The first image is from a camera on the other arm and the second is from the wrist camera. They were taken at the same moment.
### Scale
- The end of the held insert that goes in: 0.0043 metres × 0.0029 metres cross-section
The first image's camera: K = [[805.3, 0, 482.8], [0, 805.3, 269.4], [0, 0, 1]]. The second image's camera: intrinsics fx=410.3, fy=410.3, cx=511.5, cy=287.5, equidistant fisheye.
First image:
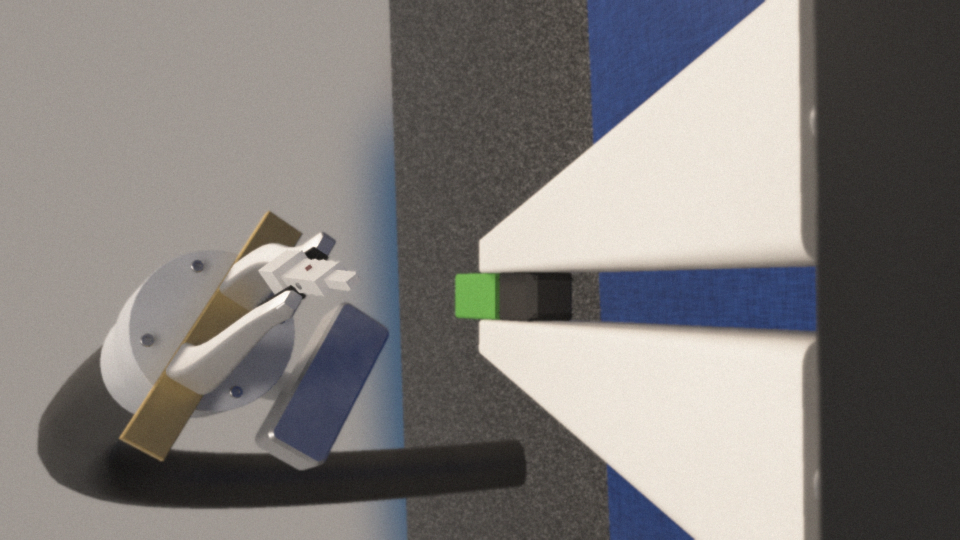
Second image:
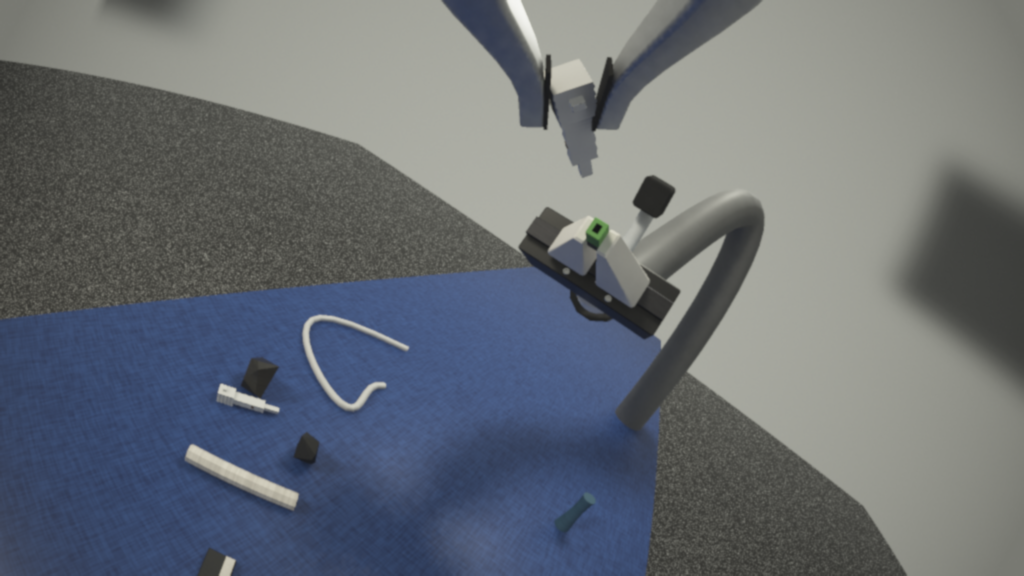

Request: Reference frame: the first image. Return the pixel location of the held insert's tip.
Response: (353, 281)
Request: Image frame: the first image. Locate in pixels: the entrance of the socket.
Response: (476, 295)
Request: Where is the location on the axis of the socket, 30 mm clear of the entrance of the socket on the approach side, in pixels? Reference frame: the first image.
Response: (403, 295)
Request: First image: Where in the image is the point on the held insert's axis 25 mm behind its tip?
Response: (314, 276)
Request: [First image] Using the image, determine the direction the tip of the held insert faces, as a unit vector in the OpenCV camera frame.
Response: [0.56, 0.04, -0.82]
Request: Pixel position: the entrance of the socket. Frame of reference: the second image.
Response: (597, 228)
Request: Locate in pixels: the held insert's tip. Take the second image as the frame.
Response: (586, 173)
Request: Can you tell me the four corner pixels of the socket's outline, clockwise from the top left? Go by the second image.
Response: (596, 222), (602, 226), (597, 234), (591, 230)
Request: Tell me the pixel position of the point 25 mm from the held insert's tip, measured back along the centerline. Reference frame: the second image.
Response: (578, 134)
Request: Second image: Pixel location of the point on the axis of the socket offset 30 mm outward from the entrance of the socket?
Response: (595, 206)
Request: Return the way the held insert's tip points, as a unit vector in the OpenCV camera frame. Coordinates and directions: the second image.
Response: [0.25, 0.23, 0.94]
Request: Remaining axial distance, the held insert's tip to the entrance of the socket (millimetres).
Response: 57.3 mm
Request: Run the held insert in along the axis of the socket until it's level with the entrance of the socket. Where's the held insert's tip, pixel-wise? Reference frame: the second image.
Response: (591, 225)
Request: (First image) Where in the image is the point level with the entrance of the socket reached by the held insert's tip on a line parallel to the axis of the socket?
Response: (476, 278)
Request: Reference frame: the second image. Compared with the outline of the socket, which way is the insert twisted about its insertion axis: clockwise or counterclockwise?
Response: It's twisted clockwise.
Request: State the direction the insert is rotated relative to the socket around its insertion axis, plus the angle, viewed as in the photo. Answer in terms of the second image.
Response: clockwise, 37°
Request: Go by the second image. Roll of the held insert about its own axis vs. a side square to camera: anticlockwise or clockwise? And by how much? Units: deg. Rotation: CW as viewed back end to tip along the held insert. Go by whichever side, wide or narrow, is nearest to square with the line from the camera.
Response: Unclear from this view: somewhere between 2° anticlockwise and 30° anticlockwise. A closer look or another angle would help.
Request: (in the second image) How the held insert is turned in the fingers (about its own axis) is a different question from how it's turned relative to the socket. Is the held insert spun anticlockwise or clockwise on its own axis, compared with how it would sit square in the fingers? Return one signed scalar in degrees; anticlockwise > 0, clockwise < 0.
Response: 18
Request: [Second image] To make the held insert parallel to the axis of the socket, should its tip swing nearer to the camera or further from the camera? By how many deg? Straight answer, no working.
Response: 3° further
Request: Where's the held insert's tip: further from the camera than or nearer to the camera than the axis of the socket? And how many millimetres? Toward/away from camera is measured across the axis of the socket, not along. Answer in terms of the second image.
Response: 1.9 mm further
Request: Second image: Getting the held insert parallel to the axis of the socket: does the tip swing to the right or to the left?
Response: left
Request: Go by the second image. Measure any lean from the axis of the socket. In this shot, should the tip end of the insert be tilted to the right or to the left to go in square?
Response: It should be tilted to the left.
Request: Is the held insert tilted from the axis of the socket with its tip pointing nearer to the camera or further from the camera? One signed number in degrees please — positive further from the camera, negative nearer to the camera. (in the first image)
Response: 1
